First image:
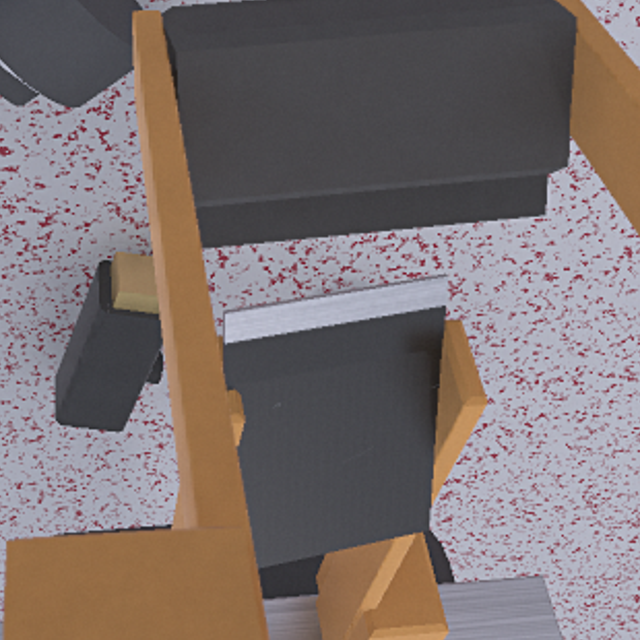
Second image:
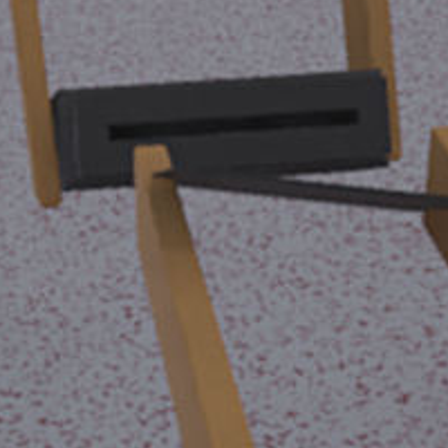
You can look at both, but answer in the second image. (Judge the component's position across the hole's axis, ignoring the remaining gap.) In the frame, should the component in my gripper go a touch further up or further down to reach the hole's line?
up
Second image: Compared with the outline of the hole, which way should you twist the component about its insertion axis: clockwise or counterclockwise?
Twist it counterclockwise.
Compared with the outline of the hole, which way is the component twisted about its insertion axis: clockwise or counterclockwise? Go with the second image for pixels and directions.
It's twisted clockwise.
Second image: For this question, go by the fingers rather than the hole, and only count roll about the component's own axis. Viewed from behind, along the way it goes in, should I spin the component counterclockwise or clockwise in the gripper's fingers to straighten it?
counterclockwise
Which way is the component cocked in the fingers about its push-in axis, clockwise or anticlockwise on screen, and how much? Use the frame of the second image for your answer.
clockwise, 10°
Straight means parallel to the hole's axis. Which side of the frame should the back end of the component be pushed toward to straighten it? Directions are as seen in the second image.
Right
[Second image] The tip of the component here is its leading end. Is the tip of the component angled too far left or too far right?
Too far right
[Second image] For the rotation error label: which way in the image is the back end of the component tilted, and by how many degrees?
Left, 2°
